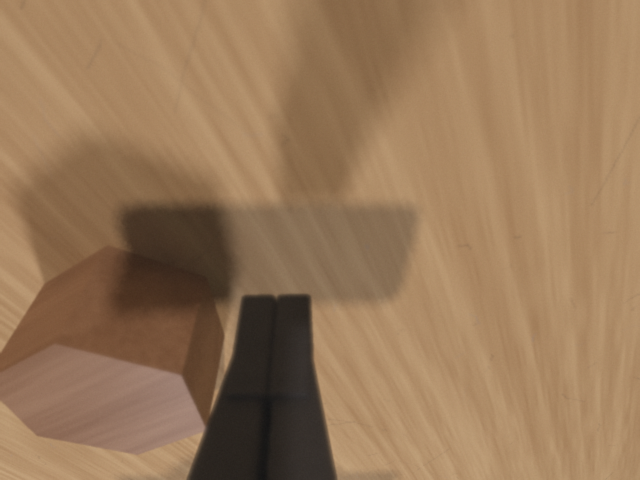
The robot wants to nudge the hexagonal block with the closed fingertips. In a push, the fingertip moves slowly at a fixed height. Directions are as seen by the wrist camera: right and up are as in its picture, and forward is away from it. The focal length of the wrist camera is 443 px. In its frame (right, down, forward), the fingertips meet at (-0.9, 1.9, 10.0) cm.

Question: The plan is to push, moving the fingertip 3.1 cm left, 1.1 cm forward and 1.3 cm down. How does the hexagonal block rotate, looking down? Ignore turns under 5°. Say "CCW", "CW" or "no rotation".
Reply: no rotation
